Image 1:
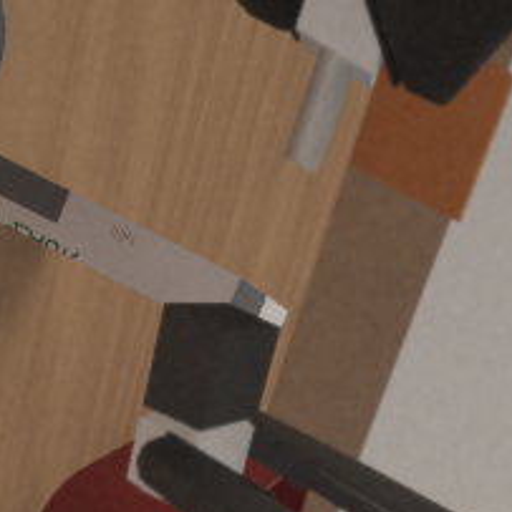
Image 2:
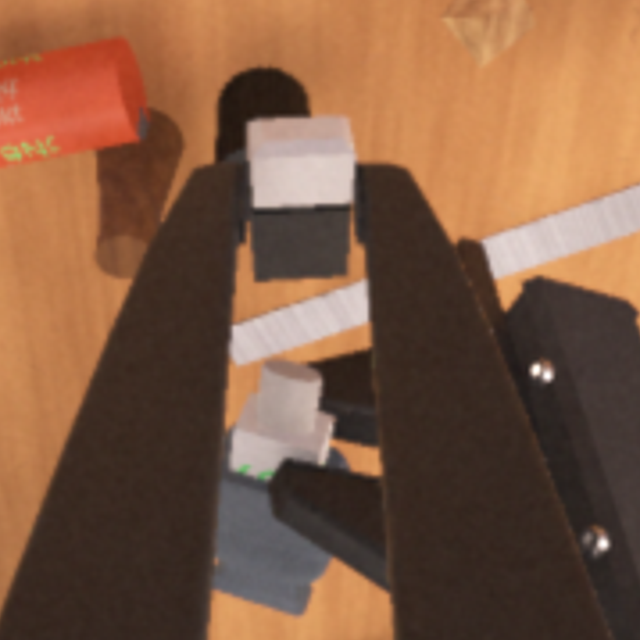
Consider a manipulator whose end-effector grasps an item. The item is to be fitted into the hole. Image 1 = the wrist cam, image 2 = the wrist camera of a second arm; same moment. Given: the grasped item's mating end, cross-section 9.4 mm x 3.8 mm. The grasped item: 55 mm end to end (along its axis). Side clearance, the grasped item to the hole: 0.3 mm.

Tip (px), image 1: [299, 165]
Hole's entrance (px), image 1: [226, 315]
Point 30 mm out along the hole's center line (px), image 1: [290, 50]
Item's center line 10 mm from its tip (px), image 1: [331, 76]
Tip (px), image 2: [292, 370]
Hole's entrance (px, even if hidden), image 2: [298, 260]
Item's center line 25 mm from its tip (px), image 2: [276, 477]
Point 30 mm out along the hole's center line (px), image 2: [295, 396]
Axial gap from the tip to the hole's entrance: 19.4 mm
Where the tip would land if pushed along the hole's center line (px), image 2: [293, 279]
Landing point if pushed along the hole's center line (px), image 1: [257, 328]
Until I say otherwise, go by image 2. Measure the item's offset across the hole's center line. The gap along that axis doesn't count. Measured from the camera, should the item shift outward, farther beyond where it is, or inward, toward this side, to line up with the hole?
Outward
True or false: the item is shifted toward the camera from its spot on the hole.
True
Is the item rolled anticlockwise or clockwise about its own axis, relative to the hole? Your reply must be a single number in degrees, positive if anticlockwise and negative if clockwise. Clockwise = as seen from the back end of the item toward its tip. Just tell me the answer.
22
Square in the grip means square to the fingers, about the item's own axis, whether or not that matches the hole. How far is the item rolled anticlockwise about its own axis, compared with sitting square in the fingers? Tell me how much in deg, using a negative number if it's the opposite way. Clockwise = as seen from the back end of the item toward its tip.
22
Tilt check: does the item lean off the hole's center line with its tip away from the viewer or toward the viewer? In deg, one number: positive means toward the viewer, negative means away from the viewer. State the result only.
-3
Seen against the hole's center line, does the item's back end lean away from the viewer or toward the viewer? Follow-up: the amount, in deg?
Toward, 3 degrees
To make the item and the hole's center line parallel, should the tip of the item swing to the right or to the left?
Left
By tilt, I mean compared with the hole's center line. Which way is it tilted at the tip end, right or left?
right
